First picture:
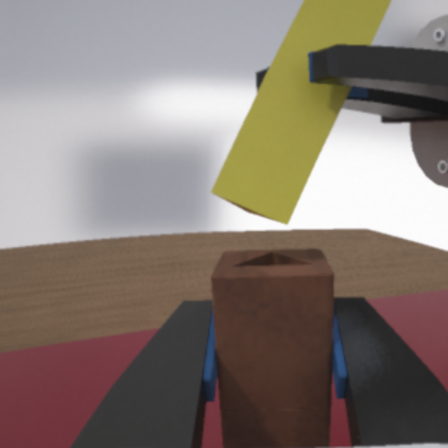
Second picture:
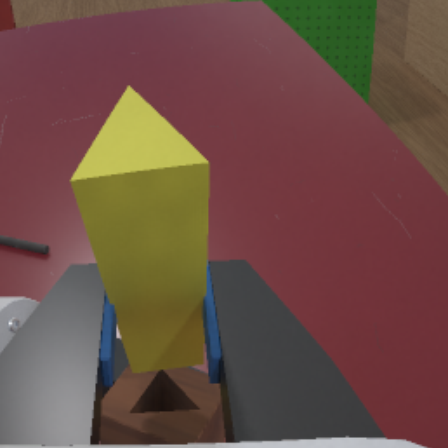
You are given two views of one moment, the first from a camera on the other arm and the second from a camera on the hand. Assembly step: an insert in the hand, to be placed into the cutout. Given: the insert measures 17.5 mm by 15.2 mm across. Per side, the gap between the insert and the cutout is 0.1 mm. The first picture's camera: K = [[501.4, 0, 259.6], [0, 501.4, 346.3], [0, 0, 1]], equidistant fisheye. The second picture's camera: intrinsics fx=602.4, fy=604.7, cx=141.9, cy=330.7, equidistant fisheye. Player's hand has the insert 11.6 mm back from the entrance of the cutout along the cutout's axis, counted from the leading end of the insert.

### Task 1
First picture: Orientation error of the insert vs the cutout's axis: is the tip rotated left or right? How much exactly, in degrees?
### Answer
left, 26°
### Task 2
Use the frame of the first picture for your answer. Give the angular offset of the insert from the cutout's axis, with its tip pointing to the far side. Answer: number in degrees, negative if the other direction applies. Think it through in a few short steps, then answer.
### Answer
If it were straight, the insert would be seen about 84° from end-on
It's seen about 94° from end-on
Its back end leans 94 - 84 = 10° to the far side, so its tip points to the near side
Final answer: -10
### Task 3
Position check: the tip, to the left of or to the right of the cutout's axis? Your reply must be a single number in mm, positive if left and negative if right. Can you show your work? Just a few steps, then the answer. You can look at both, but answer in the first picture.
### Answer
Tip at (248, 210), cutout at (272, 260)
Gap along the axis ≈ 11.6 mm
Pushed straight in, it lands at (250, 262)
Its miss has a component of 21.6 px left
Scale that way ≈ 4.5 px/mm
Offset = 21.6 / 4.5 = 4.8 mm
Final answer: +4.8
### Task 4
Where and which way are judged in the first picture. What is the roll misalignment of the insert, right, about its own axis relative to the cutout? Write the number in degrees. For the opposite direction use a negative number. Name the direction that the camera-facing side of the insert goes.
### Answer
+2
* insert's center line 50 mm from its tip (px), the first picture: (337, 21)
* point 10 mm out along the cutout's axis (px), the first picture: (271, 216)
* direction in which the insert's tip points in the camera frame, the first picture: [-0.40, 0.90, 0.17]
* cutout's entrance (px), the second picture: (163, 396)
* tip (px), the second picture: (165, 349)
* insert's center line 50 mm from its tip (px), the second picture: (151, 251)
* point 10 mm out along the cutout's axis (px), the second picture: (162, 368)
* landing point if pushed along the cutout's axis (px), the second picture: (166, 382)
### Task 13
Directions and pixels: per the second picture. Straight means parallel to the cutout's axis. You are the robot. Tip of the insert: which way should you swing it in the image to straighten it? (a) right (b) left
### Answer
b
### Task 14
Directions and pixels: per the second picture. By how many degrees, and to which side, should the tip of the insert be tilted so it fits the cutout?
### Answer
2° to the left
